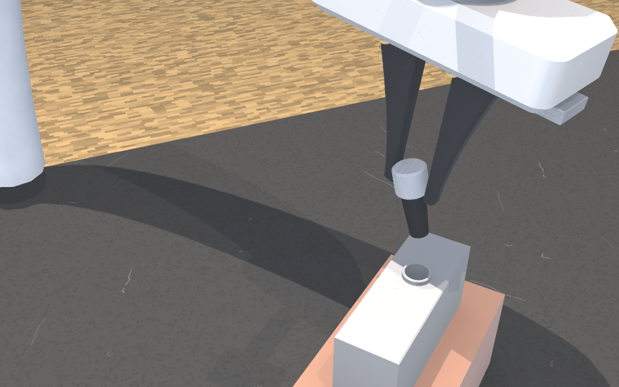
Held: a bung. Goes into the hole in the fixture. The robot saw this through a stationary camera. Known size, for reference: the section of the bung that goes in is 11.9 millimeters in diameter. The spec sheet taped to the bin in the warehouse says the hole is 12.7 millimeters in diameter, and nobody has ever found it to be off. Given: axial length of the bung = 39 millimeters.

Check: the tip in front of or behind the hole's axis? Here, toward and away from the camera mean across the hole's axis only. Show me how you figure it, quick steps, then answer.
Tip at (419, 232), hole at (416, 271)
Gap along the axis ≈ 23.2 mm
Pushed straight in, it lands at (415, 268)
Its miss has a component of 3.4 px away from the viewer
Scale that way ≈ 1.26 px/mm
Offset = 3.4 / 1.26 = 2.7 mm
So: Behind
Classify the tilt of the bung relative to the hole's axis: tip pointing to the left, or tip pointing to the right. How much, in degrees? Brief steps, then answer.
Tip at (419, 232)
30 mm back along its center line: (411, 181)
If it were straight, that would be at (425, 182)
The difference has a component of 14.2 px to the left
At about 2.13 px/mm, that's 14.2 / 2.13 = 6.7 mm
Its back end leans asin(6.7 / 30) = 13° that way, so its tip points to the right
So: Right, 13°
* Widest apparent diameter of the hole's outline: 25 px
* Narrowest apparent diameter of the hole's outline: 16 px
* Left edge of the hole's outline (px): (404, 270)
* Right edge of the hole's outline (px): (429, 273)
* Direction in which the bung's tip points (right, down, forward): [0.21, 0.84, 0.50]
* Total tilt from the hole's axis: 13°
